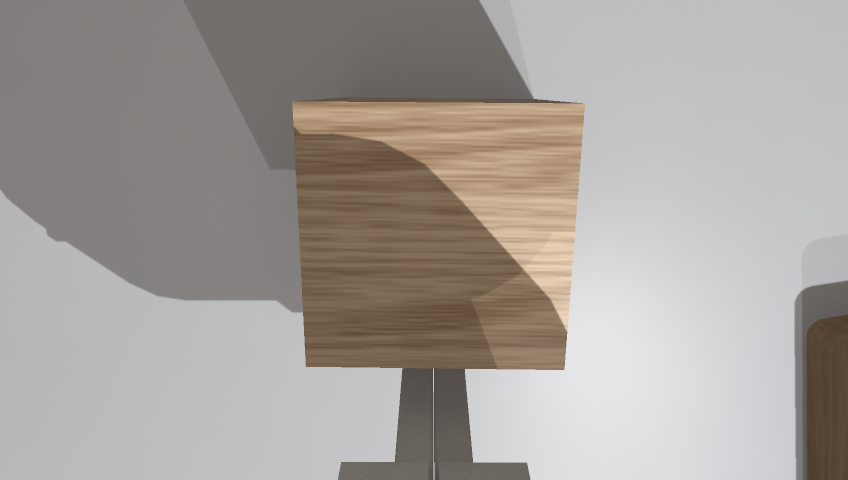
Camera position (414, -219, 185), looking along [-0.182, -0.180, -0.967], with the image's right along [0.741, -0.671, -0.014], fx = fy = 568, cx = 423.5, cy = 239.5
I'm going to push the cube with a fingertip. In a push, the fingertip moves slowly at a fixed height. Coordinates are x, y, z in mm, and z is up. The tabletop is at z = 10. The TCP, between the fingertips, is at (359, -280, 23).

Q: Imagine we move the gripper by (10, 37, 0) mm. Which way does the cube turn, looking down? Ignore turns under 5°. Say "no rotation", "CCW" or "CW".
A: CW
